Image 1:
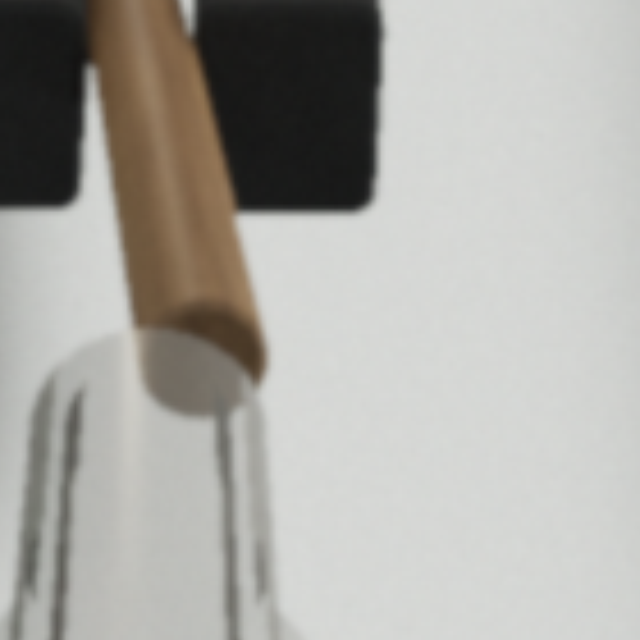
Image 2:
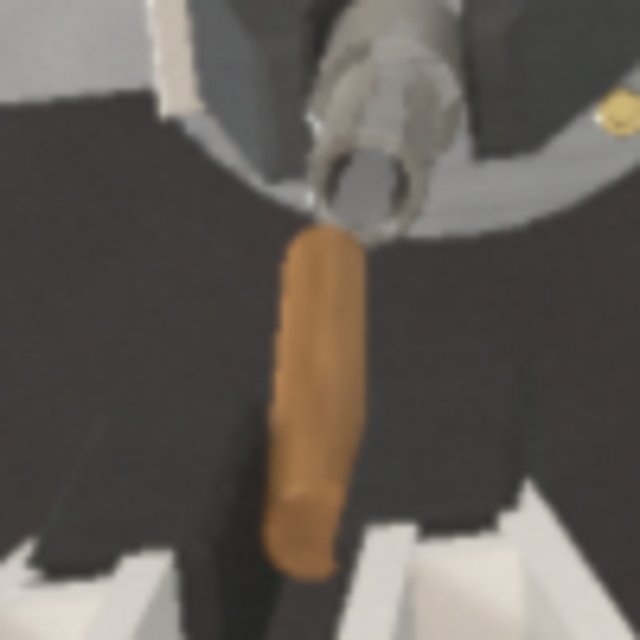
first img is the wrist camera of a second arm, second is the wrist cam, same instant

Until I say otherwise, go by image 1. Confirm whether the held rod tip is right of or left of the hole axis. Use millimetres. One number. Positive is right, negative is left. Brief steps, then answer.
Tip at (204, 363), hole at (148, 430)
Gap along the axis ≈ 9.5 mm
Pushed straight in, it lands at (207, 478)
Its miss has a component of 58.8 px right
Scale that way ≈ 27.67 px/mm
Offset = 58.8 / 27.67 = 2.1 mm
Final answer: 2.1

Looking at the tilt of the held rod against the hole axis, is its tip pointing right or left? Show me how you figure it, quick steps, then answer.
Tip at (204, 363)
30 mm back along its center line: (150, 93)
If it were straight, that would be at (197, 95)
The difference has a component of 46.8 px left
At about 20.42 px/mm, that's 46.8 / 20.42 = 2.3 mm
Its rear end leans asin(2.3 / 30) = 4° that way, so its tip points right
Final answer: Right

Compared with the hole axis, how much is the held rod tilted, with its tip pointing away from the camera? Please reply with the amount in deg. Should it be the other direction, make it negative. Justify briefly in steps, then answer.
Tip at (204, 363)
30 mm back along its center line: (150, 93)
If it were straight, that would be at (197, 95)
The difference has a component of 2.5 px toward the camera
At about 19.04 px/mm, that's 2.5 / 19.04 = 0.1 mm
Its rear end leans asin(0.1 / 30) = 0° that way
Final answer: 0

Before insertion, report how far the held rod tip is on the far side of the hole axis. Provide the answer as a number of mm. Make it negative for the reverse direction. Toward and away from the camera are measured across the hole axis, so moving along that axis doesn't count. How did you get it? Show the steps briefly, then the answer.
Image 1: tip at (204, 363), hole at (148, 430)
Image 2: tip at (326, 262), hole at (366, 188)
Let g be the gap along the axis, d the offset away from image 1's camera, and s the offset to the right in image 1
s ≈ 2.1 mm
In image 1 it looks 2.7 mm out along the axis: 0.46 g - 0.89 d + 0.02 s = 2.7
In image 2 it looks 5.3 mm out along the axis: 0.31 g + 0.9 d + 0.3 s = 5.3
Solving: g = 9.5 mm, d = 1.9 mm
Final answer: 1.9
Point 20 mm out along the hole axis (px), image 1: (151, 214)
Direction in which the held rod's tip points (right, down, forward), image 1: [0.00, 0.37, -0.93]
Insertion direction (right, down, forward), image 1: [-0.08, 0.36, -0.93]
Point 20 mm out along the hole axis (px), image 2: (342, 284)
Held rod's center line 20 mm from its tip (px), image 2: (321, 367)
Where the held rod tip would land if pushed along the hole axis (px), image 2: (338, 217)

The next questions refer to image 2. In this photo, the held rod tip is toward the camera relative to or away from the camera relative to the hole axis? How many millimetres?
Away, 2.5 mm
